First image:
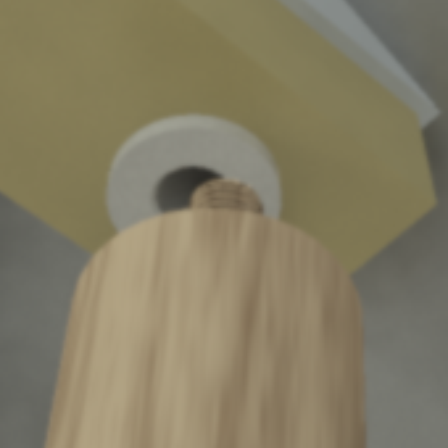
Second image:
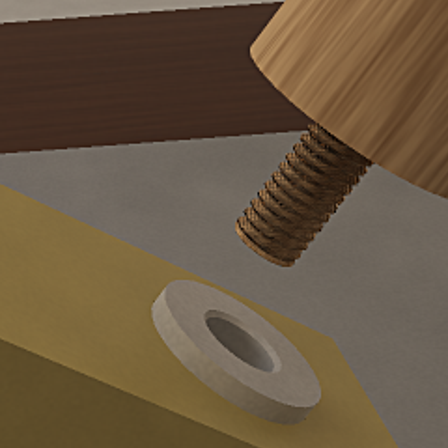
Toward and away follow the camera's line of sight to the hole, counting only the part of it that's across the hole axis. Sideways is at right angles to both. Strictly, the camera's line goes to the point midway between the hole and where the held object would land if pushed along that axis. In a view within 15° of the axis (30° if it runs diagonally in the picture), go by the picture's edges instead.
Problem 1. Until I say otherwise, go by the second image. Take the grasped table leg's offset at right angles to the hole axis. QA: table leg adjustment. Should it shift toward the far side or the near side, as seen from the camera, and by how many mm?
Near side, 6 mm

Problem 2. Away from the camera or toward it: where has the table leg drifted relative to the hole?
Away from it

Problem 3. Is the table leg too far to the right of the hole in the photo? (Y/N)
N

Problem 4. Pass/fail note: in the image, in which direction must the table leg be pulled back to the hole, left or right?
Right

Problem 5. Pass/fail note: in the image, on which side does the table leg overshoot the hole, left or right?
Left

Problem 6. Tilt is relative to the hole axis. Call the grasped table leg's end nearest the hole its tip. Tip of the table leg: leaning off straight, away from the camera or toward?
Away
